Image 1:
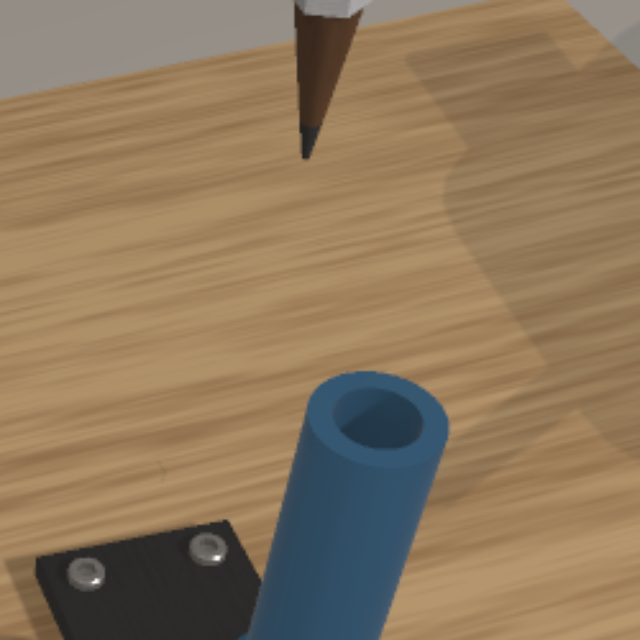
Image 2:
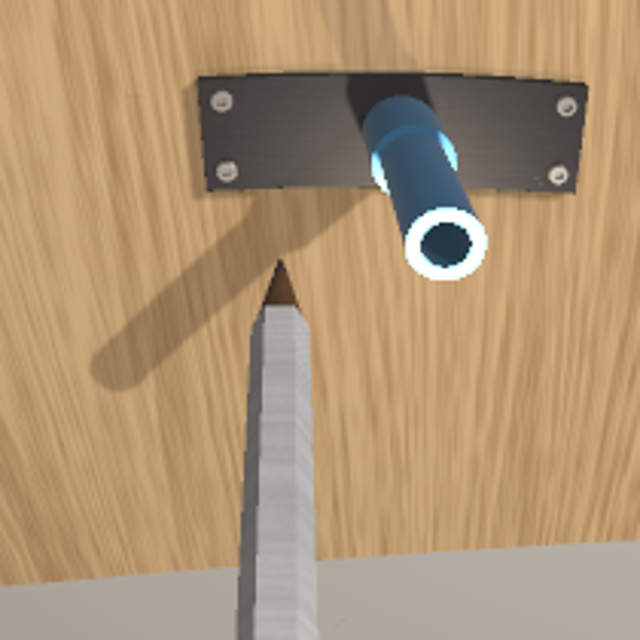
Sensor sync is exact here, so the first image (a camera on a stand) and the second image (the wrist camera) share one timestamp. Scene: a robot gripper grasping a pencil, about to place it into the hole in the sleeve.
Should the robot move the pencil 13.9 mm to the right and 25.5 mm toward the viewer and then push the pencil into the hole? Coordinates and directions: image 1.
No. Tilt the pencil's back end 3° to the right, pivoting on its leading end. Then make that move, and push it straight in.
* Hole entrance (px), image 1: [377, 418]
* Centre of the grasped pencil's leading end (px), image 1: [305, 157]
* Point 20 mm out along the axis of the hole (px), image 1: [423, 264]
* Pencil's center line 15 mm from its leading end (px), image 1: [324, 36]
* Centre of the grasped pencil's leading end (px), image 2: [280, 261]
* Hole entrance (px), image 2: [446, 245]
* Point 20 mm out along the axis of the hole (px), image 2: [465, 297]
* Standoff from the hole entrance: 11.4 mm
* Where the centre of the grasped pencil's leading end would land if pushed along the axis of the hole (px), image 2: [280, 233]
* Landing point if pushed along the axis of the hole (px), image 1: [286, 242]
